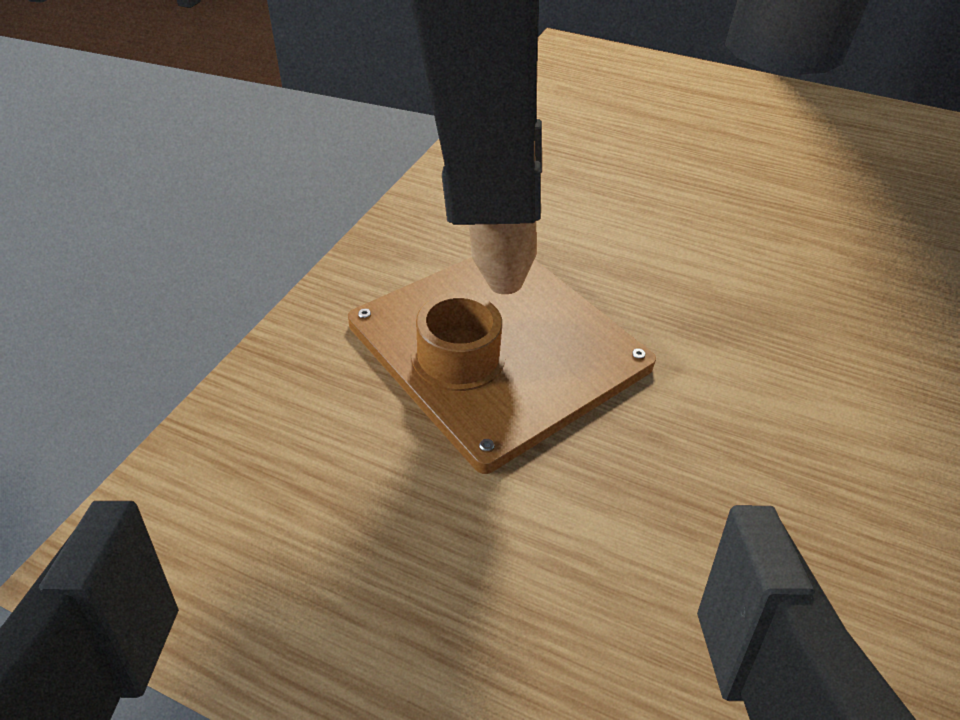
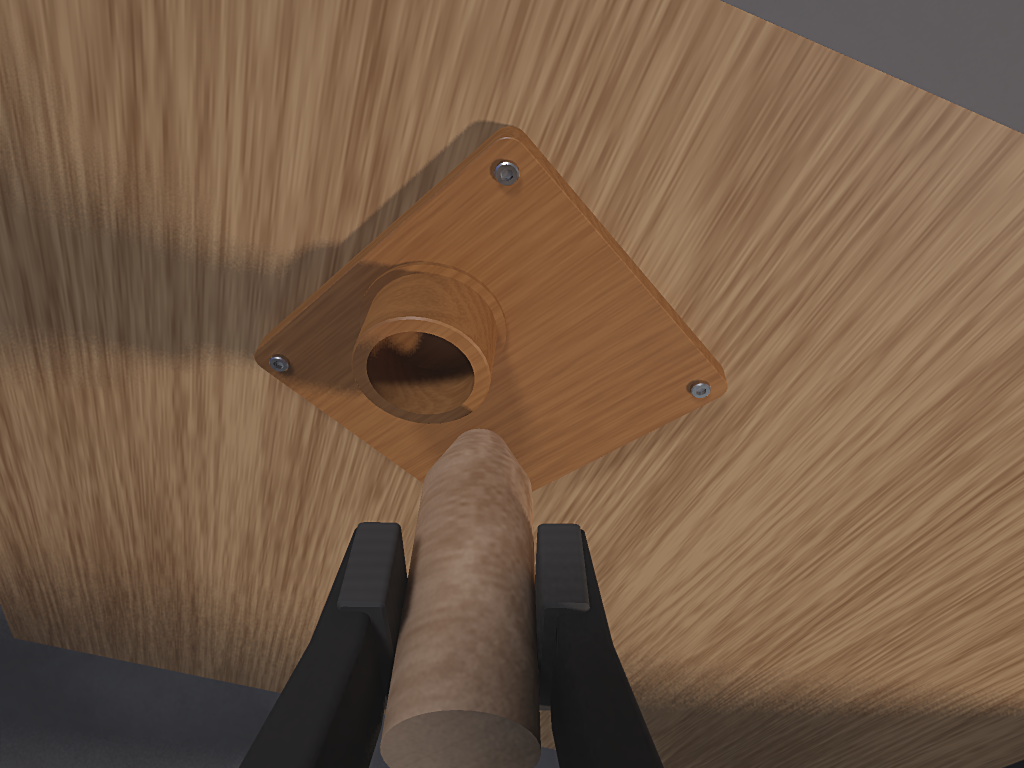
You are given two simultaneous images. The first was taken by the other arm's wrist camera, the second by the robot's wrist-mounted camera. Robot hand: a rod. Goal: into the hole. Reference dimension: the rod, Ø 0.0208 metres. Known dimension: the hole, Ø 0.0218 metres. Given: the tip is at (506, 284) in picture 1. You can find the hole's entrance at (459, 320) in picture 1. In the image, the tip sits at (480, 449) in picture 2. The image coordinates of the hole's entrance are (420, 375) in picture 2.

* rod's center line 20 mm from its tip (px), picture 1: (503, 232)
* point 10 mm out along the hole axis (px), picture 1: (460, 296)
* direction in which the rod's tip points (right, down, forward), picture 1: [0.07, 0.74, 0.67]
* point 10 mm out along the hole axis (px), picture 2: (411, 409)
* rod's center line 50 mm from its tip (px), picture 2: (465, 676)
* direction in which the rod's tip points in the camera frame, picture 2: [0.00, -0.57, 0.82]
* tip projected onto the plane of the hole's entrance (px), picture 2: (483, 428)
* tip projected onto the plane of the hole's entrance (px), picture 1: (504, 298)

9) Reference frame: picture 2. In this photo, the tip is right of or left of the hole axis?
right

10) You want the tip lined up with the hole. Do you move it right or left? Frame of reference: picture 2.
left

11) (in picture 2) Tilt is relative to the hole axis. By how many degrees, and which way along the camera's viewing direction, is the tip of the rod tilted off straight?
7° away from the camera

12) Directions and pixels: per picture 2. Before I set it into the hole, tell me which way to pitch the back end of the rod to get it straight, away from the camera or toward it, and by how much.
Away from the camera by 7°

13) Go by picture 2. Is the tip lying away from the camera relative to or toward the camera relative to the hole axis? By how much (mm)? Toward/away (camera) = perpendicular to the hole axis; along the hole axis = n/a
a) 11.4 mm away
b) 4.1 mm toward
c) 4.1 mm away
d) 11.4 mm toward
a

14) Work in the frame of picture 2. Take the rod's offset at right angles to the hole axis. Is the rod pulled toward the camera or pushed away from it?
pushed

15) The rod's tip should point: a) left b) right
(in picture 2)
b
